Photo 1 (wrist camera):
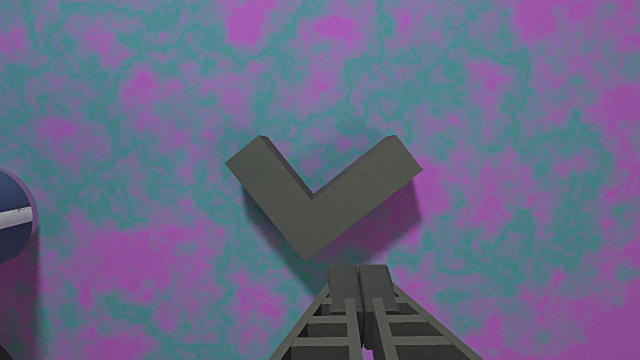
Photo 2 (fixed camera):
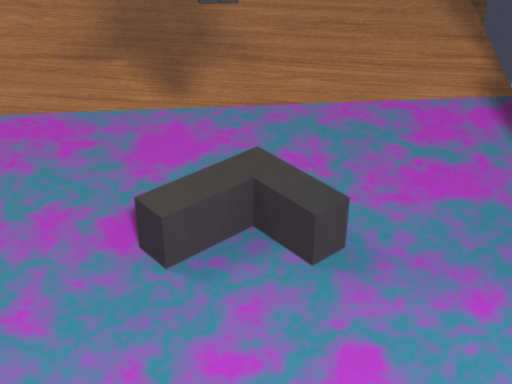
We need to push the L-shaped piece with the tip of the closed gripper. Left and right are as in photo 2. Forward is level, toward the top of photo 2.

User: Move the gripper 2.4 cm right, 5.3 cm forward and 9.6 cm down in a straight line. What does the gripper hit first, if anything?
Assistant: Nothing
